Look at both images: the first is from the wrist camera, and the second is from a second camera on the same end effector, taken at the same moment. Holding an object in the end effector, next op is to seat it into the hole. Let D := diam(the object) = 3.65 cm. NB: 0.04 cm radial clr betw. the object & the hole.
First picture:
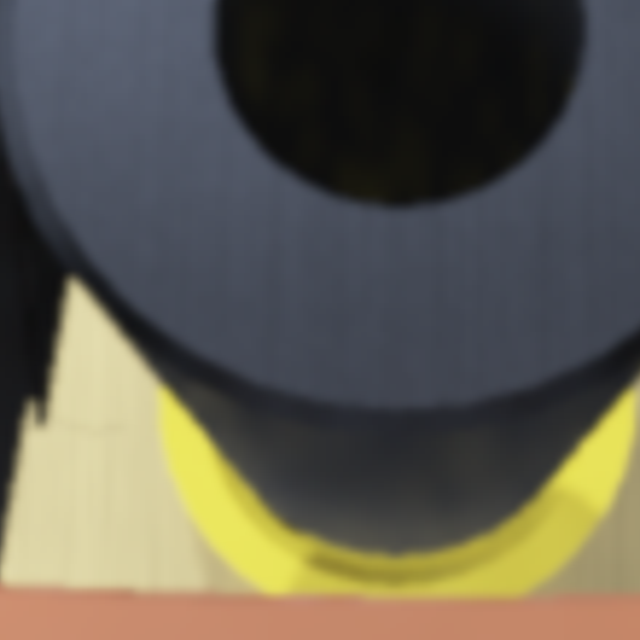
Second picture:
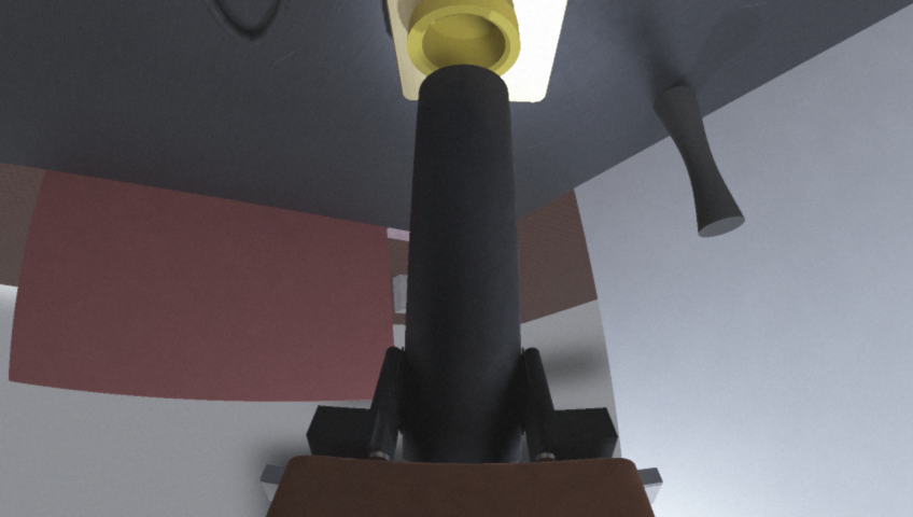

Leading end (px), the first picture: [397, 370]
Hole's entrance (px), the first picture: [397, 396]
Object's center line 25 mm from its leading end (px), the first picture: [397, 337]
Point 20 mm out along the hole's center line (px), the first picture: [397, 376]
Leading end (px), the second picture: [463, 95]
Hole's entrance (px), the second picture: [463, 48]
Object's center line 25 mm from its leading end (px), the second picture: [463, 145]
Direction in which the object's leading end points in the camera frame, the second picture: [0.01, -0.95, 0.33]
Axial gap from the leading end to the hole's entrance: 28.3 mm
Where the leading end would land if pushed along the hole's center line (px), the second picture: [463, 48]
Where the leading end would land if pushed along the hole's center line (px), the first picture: [397, 398]
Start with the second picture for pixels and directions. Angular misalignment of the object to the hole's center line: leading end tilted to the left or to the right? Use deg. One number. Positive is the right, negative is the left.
0.0
